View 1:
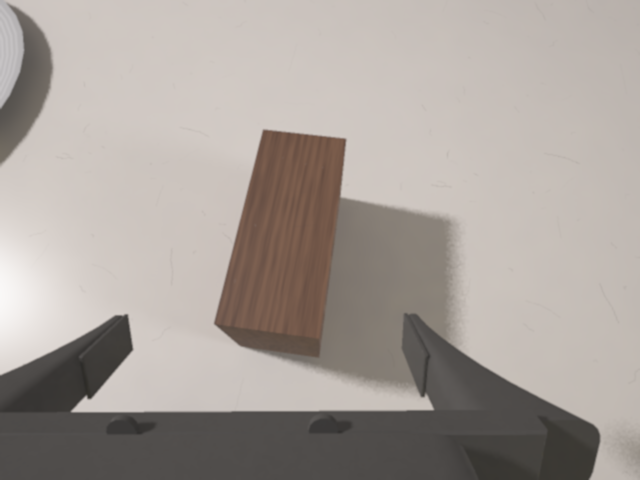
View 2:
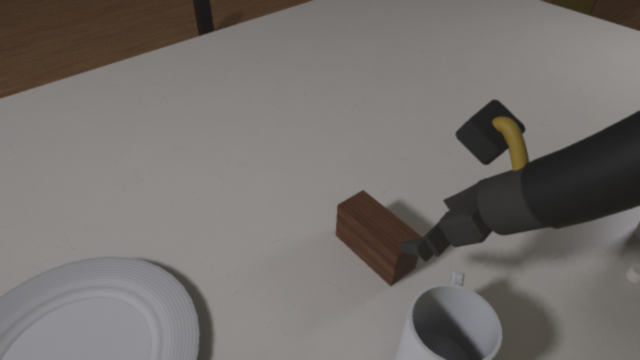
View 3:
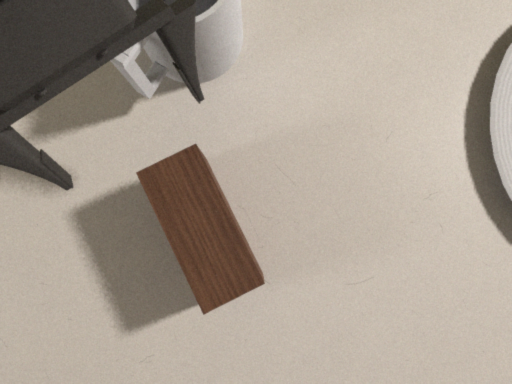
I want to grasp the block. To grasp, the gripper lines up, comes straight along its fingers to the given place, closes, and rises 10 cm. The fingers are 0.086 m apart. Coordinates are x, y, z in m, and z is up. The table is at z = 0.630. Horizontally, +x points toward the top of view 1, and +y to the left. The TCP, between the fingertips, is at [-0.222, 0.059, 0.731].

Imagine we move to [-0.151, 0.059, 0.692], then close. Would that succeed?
Yes

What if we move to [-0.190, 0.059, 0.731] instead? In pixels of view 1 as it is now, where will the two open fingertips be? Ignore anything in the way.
[150, 240] and [394, 239]

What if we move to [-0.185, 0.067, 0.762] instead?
[80, 177] and [385, 176]

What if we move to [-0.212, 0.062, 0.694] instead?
[168, 323] and [374, 322]

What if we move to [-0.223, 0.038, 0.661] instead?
[238, 361] and [416, 360]

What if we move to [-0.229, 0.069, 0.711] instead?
[124, 360] and [365, 359]

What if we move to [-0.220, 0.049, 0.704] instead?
[191, 338] and [414, 337]

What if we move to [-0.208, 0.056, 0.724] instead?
[156, 295] and [402, 294]

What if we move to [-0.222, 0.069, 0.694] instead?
[148, 349] and [360, 348]
